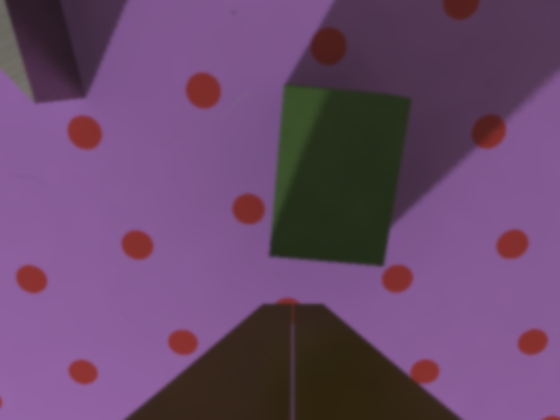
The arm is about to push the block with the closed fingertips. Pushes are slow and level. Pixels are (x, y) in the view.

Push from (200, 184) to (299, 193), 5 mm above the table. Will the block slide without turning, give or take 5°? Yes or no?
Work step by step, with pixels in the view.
In the view, it goes mostly right.
The center of mass is at (331, 169). Projected to the push's height, it's at (329, 163).
The push's line passes below the center of mass.
Pushing right, below the center of mass, turns it counterclockwise.
Answer: No
